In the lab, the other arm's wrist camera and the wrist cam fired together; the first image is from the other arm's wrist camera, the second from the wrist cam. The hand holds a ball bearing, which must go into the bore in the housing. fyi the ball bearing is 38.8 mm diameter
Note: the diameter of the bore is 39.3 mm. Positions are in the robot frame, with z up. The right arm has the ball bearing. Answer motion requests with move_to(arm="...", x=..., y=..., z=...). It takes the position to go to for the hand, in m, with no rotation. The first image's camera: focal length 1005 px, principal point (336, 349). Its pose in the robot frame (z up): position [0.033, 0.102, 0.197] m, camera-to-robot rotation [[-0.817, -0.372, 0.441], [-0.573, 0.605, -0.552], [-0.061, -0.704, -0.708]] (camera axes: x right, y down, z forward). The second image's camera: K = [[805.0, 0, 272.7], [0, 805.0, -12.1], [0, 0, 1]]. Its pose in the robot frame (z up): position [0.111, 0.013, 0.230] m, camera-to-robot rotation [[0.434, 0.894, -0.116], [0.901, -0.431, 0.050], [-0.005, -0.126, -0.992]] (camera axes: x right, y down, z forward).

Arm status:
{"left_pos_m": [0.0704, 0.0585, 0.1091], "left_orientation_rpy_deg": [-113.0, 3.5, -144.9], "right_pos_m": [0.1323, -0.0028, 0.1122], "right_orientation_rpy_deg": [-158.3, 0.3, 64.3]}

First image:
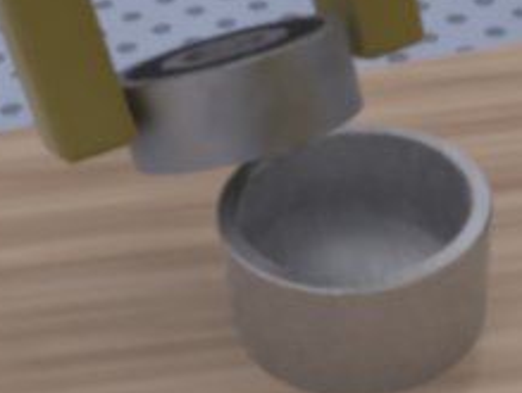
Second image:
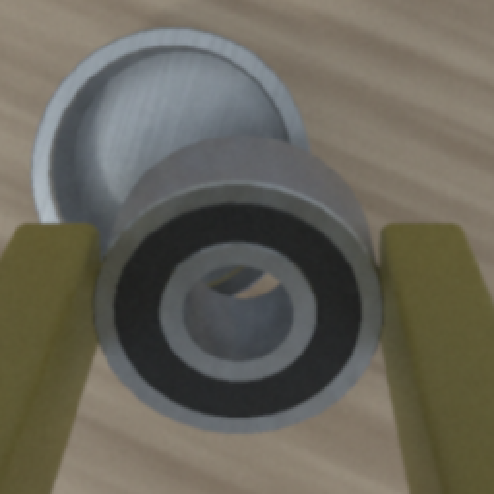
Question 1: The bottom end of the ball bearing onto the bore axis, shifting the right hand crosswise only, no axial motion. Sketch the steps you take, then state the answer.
Now at [0.1323, -0.0028, 0.1122]
Move by [-0.0160, -0.0060, 0.0000]
x: 0.1323 - 0.0160 = 0.1163
y: -0.0028 - 0.0060 = -0.0088
z: 0.1122 + 0.0000 = 0.1122
Answer: move_to(arm="right", x=0.1163, y=-0.0088, z=0.1122)
